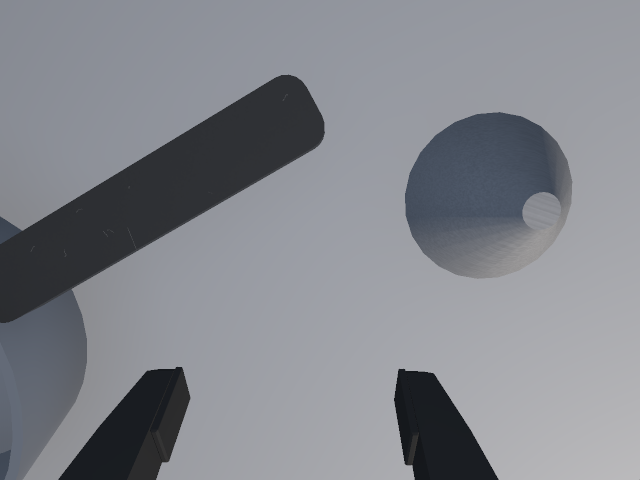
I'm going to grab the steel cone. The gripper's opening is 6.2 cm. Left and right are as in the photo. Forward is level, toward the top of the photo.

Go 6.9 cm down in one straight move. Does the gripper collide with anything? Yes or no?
Yes
